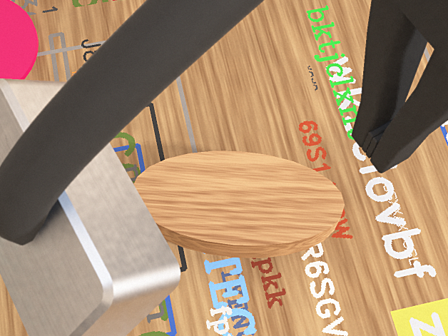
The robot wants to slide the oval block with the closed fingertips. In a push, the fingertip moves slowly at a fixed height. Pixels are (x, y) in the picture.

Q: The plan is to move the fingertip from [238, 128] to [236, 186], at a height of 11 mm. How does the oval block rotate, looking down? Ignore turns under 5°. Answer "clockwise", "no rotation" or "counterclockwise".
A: no rotation
